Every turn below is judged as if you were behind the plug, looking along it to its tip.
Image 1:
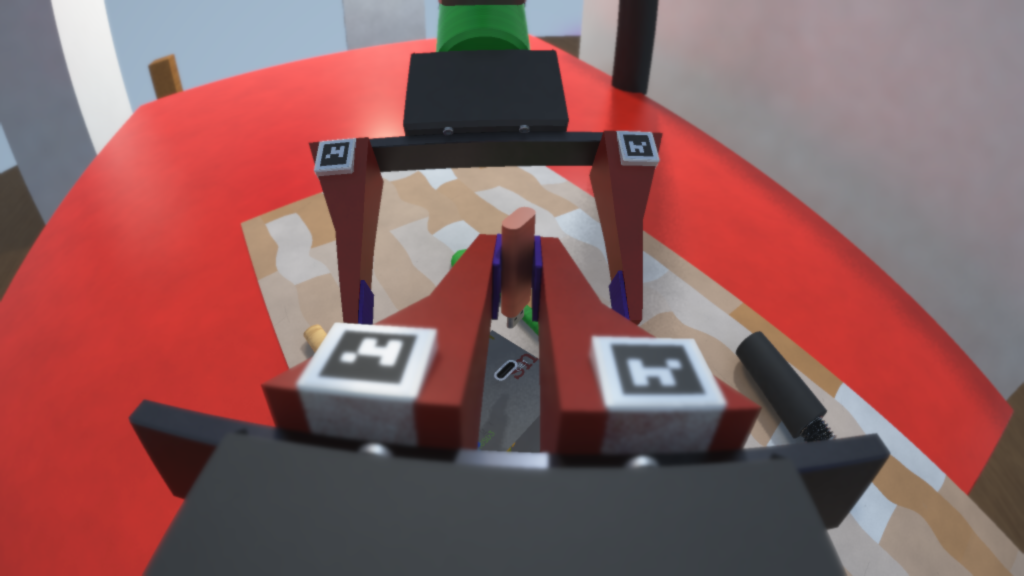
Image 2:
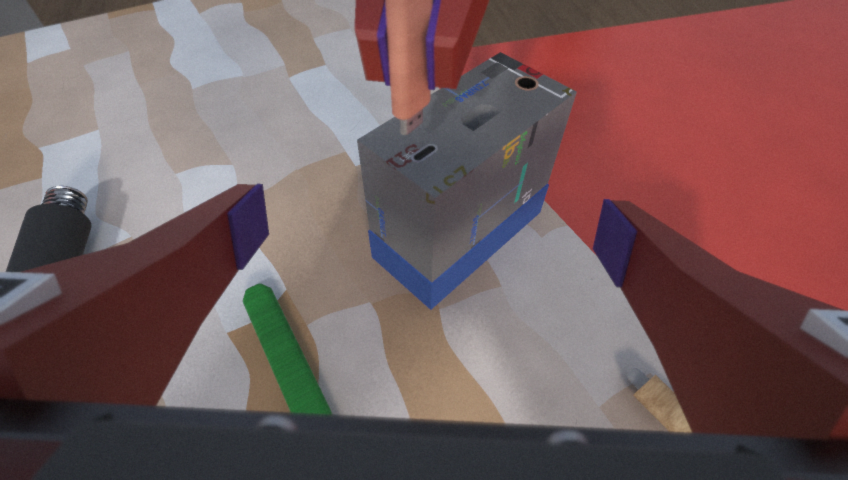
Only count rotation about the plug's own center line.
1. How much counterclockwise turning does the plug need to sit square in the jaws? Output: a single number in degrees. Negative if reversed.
31
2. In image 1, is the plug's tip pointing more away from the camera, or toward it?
away
